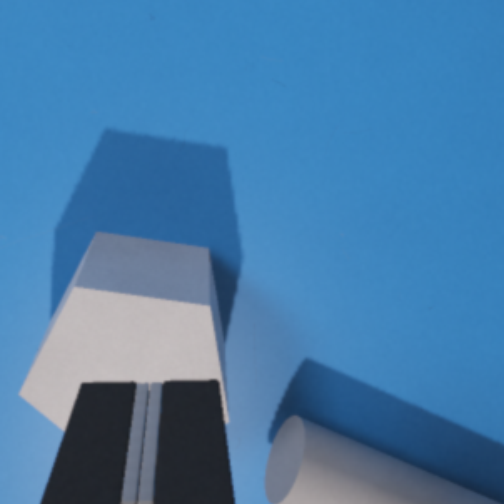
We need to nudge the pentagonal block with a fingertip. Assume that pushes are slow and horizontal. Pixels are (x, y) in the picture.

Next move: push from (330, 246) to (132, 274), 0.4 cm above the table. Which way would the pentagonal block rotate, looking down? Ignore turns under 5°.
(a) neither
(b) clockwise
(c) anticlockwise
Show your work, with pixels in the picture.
In the picture, it goes mostly left.
The center of mass is at (136, 340). Projected to the push's height, it's at (140, 315).
The push's line passes above the center of mass.
Pushing left, above the center of mass, turns it counterclockwise.
Answer: c
